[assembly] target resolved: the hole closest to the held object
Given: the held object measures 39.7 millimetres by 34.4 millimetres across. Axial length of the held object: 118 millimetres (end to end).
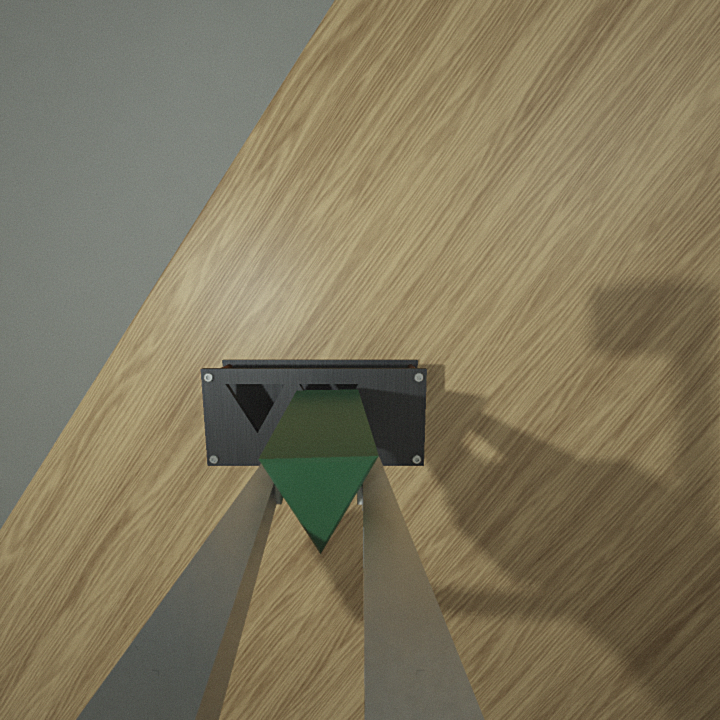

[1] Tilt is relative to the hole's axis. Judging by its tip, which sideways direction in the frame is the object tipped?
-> Left
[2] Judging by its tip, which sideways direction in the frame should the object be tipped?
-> Right
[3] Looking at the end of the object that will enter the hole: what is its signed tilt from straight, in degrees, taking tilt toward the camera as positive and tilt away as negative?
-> -4°
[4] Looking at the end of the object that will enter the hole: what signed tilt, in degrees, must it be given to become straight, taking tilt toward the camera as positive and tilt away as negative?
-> 4°
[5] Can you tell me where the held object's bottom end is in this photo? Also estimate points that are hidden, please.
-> (327, 406)
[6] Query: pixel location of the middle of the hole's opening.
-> (329, 400)
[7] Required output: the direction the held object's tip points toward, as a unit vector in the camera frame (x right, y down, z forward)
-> [-0.07, -0.11, 0.99]
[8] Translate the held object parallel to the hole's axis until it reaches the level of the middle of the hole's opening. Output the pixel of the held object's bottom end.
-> (329, 402)
